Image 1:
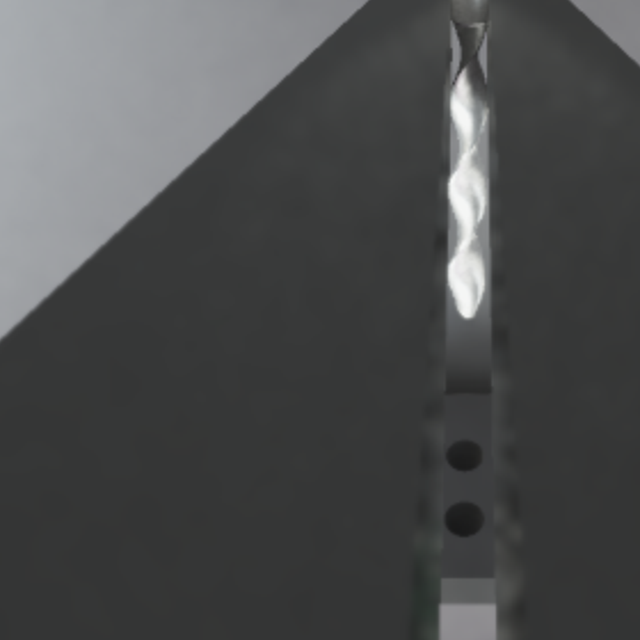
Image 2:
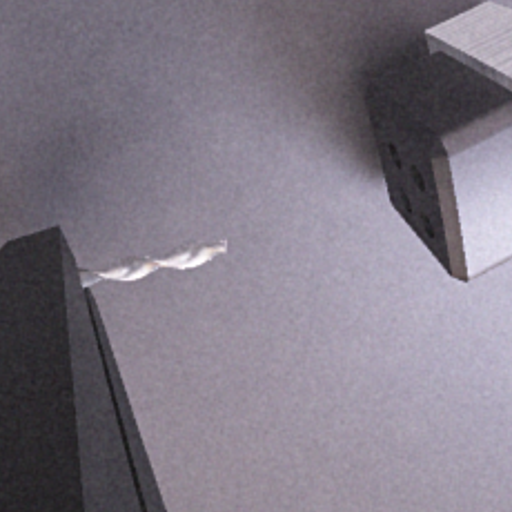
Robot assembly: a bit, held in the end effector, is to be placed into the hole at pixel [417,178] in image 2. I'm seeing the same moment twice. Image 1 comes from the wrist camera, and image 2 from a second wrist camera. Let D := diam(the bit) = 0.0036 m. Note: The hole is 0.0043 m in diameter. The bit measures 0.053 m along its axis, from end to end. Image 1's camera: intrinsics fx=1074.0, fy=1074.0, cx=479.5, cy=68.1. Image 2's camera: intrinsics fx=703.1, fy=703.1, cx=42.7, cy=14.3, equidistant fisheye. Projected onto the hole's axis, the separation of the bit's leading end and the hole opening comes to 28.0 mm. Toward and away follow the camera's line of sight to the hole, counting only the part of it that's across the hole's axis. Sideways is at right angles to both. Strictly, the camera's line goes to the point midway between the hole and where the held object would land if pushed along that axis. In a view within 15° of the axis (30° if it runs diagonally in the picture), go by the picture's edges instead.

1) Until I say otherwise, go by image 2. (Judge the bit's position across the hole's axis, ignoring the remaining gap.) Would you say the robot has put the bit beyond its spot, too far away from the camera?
Yes

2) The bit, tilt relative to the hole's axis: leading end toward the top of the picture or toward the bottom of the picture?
down

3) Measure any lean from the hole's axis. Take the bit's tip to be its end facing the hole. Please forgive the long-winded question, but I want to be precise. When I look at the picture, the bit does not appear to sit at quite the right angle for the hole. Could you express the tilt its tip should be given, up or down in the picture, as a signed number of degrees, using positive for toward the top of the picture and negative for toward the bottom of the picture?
+7.1°

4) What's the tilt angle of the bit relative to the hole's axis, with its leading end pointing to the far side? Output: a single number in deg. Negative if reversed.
-9.7

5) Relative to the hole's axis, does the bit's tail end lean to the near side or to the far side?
far side

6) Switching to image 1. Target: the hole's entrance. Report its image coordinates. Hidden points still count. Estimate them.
(464,519)

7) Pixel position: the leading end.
(465,308)

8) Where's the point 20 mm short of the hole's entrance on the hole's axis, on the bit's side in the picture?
(463,391)

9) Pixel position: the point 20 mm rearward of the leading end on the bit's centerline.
(468,116)

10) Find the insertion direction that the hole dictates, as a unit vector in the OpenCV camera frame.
[-0.01, 0.85, 0.53]

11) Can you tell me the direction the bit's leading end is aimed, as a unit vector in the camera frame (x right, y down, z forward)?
[-0.02, 0.94, 0.34]

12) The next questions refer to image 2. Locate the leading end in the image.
(225,245)

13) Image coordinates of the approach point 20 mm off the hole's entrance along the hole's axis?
(285,236)

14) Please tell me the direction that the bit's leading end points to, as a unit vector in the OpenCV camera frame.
[0.89, -0.31, -0.33]

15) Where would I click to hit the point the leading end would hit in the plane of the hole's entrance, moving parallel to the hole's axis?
(408,168)

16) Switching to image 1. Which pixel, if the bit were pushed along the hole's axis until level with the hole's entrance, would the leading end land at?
(466,493)

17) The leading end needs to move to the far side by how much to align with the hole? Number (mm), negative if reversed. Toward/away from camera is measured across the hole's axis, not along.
-3.1

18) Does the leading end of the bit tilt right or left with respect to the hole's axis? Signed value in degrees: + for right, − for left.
-0.8
